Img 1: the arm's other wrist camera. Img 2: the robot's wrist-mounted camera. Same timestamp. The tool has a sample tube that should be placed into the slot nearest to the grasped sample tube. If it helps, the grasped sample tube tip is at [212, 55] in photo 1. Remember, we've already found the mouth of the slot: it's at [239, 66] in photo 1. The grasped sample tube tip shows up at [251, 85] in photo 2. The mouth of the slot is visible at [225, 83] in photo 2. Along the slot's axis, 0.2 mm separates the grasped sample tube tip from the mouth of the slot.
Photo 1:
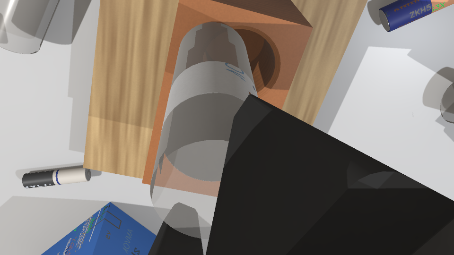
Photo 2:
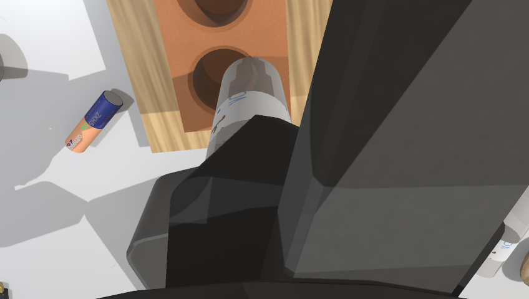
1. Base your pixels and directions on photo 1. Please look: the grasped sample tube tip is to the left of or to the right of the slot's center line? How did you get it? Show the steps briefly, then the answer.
Tip at [212, 55], slot at [239, 66]
Gap along the axis ≈ 0.2 mm
Pushed straight in, it lands at [212, 55]
Its miss has a component of 25.1 px to the left
Scale that way ≈ 2.41 px/mm
Offset = 25.1 / 2.41 = 10.4 mm
Answer: Left
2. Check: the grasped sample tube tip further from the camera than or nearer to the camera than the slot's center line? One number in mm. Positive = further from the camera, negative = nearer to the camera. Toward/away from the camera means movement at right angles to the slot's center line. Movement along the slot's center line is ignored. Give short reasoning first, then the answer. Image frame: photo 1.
Photo 1: tip at [212, 55], slot at [239, 66]
Photo 2: tip at [251, 85], slot at [225, 83]
Let g be the gap along the axis, d the offset away from photo 1's camera, and s the offset to the right in photo 1
s ≈ -10.4 mm
In photo 1 it looks -6.6 mm out along the axis: 0.37 g + 0.92 d + 0.08 s = -6.6
In photo 2 it looks -1.4 mm out along the axis: 0.34 g - 0.74 d + 0.58 s = -1.4
Solving: g = 0.0 mm, d = -6.3 mm
Answer: -6.3
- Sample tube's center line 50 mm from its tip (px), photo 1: [213, 113]
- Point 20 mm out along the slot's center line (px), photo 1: [242, 86]
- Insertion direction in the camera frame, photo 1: [-0.04, -0.51, 0.86]
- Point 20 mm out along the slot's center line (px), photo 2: [222, 99]
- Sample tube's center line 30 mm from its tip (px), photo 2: [252, 112]
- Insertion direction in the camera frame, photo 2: [-0.04, -0.51, 0.86]
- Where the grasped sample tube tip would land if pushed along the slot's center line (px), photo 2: [251, 85]
